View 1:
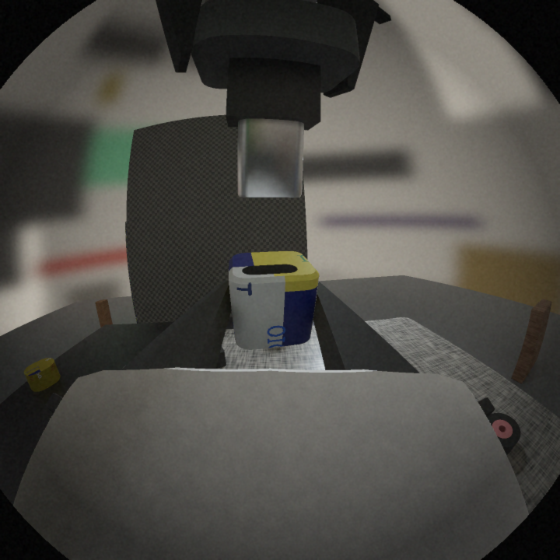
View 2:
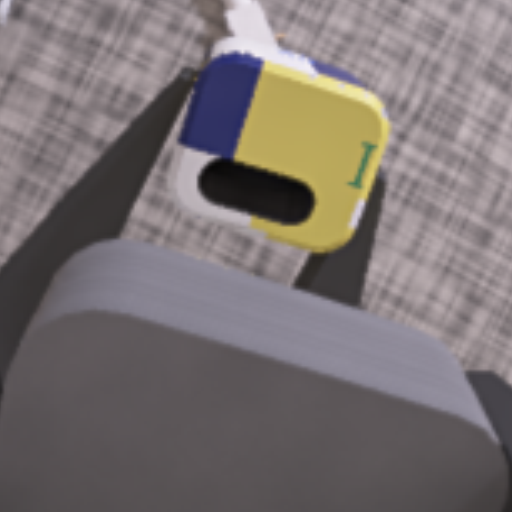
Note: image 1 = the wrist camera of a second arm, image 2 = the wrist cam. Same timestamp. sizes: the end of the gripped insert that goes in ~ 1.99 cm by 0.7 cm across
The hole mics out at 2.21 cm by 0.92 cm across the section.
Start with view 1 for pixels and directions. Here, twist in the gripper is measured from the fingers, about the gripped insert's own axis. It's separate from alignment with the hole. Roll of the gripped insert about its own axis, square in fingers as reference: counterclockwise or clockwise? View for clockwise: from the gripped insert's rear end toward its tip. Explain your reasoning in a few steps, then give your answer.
Across its tip, its midline runs from (239, 196) to (299, 197)
Square in the fingers, that would run from (241, 197) to (295, 196)
So it's rolled about 18° clockwise
=> clockwise

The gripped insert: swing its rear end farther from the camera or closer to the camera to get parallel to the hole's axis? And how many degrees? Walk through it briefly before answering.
If it were straight, the gripped insert would be seen about 87° from end-on
It's seen about 87° from end-on
Its rear end leans 87 - 87 = 0°
=> 0 degrees

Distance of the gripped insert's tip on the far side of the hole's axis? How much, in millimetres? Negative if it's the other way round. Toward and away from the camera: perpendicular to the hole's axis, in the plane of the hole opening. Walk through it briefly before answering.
View 1: tip at (270, 196), hole at (270, 269)
View 2: tip at (231, 289), hole at (256, 192)
Let g be the gap along the axis, d the offset away from view 1's camera, and s the offset to the right in view 1
s ≈ -0.4 mm
In view 1 it looks 22.8 mm out along the axis: 0.92 g + 0.39 d = 22.8
In view 2 it looks 14.6 mm out along the axis: 0.25 g - 0.82 d + 0.51 s = 14.6
Solving: g = 28.7 mm, d = -9.3 mm
=> -9.3
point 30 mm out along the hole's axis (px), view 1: (271, 191)
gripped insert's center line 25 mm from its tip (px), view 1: (271, 119)
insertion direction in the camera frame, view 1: [-0.02, 0.88, 0.48]
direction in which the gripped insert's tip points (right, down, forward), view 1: [-0.02, 0.88, 0.48]
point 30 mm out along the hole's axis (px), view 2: (261, 242)
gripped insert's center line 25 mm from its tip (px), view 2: (231, 357)
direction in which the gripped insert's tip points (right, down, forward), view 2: [-0.04, -0.47, 0.88]
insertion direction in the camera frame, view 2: [-0.04, -0.47, 0.88]
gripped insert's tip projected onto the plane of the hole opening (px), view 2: (232, 234)
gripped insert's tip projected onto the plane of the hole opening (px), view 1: (268, 279)
